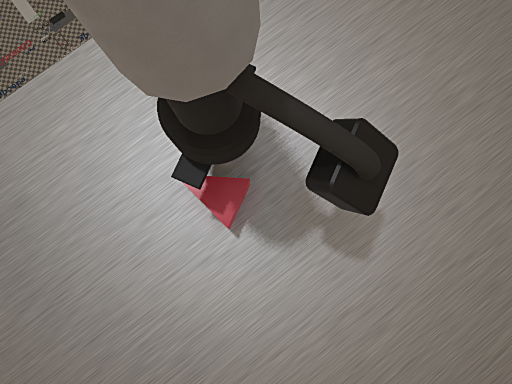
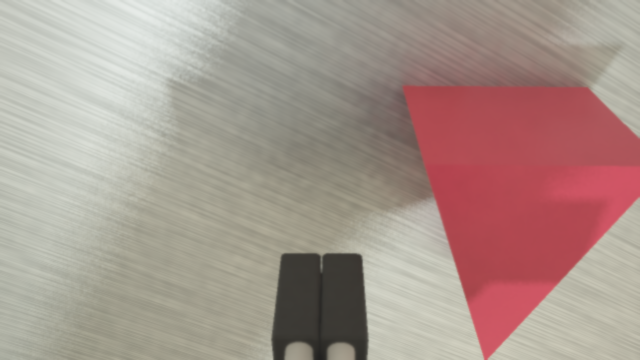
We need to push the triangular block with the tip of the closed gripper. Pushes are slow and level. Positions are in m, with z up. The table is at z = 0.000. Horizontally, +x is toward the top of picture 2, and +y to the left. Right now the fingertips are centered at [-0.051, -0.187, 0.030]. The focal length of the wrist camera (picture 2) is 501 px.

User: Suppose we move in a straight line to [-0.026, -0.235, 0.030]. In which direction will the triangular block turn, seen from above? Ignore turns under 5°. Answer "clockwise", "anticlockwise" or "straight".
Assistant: clockwise

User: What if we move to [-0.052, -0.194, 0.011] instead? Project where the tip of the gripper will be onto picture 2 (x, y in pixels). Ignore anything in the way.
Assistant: [347, 228]

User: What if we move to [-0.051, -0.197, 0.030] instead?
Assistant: [361, 277]

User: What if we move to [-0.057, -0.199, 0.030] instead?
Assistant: [370, 296]
